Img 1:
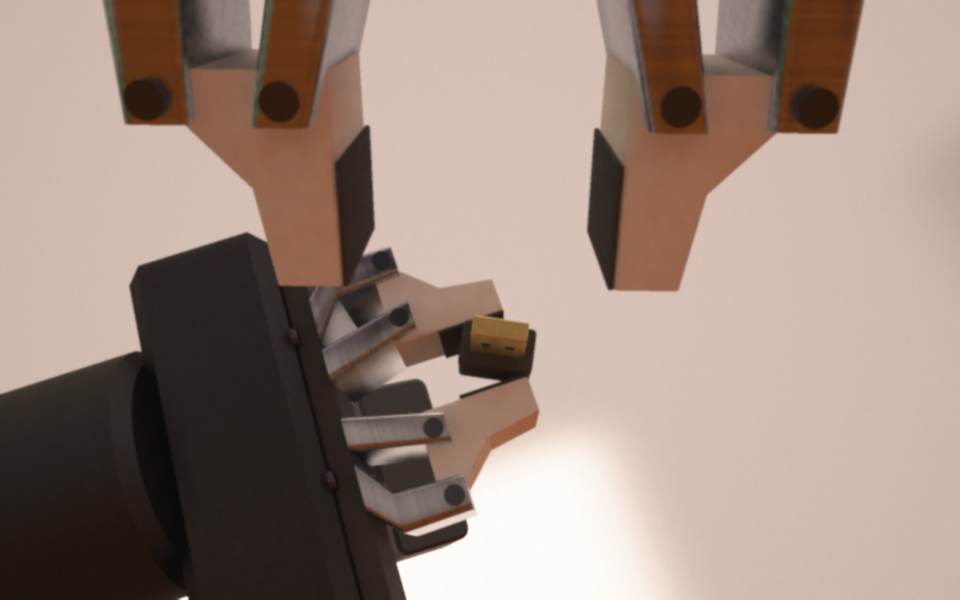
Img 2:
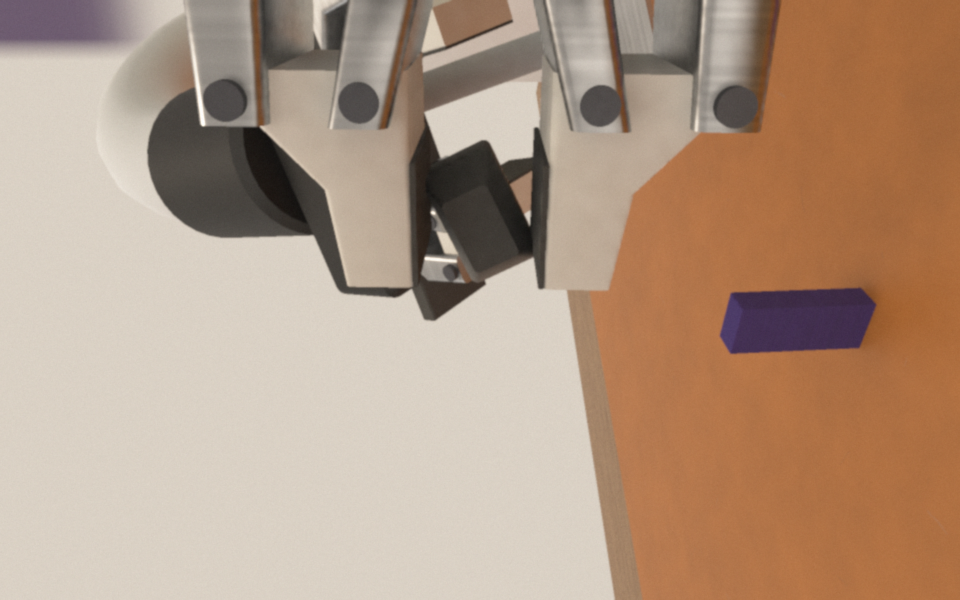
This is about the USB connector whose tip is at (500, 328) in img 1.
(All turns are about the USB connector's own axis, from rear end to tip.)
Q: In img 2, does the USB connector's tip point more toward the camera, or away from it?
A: Away

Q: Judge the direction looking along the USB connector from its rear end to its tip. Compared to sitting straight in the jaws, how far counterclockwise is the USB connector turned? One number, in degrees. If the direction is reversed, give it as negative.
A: 27
